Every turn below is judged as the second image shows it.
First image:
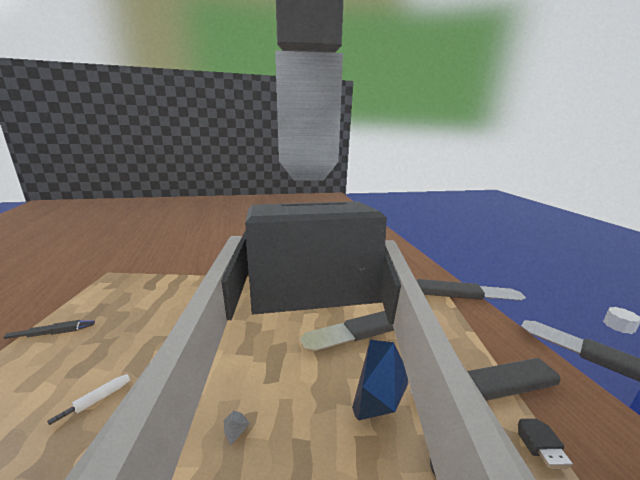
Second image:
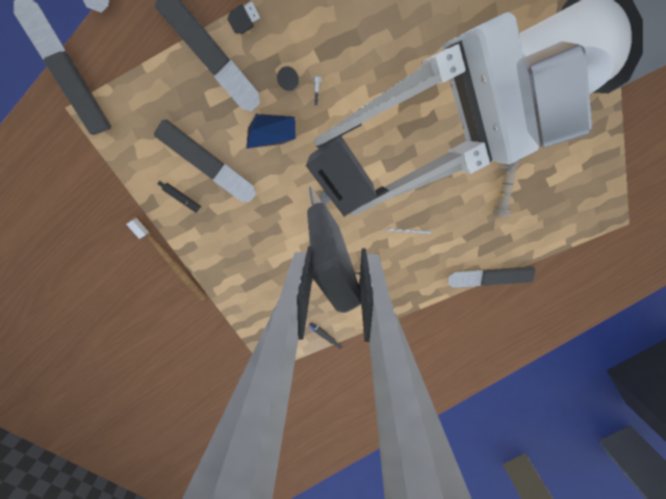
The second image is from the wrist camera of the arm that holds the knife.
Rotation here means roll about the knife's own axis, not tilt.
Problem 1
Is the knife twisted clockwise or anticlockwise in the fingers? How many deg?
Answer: Anticlockwise, 32°
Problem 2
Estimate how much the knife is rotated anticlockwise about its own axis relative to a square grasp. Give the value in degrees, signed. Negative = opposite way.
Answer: 32
